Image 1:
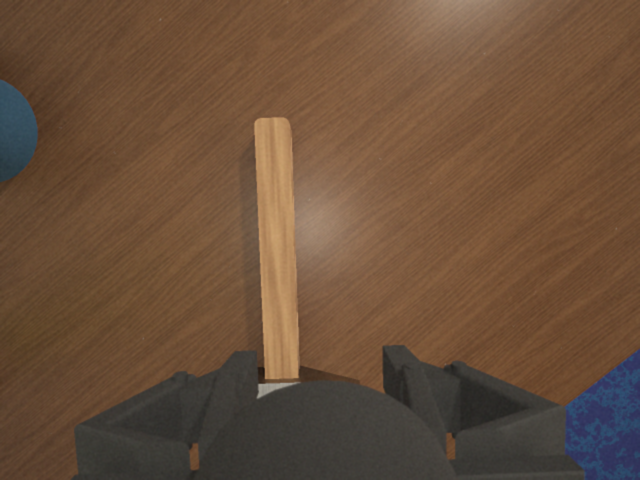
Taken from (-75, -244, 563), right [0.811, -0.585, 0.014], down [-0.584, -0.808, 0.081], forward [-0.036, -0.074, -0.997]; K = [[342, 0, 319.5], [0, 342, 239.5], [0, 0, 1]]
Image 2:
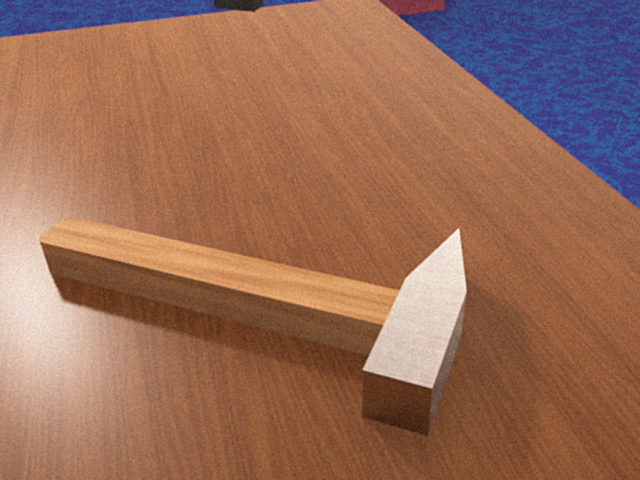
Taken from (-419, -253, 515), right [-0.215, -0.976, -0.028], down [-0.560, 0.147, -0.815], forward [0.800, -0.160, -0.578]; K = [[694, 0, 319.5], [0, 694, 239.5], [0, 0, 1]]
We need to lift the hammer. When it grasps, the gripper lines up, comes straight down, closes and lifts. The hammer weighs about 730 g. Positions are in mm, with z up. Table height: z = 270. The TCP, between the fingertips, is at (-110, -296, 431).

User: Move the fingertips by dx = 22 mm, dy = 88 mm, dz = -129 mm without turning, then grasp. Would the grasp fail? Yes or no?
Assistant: Yes
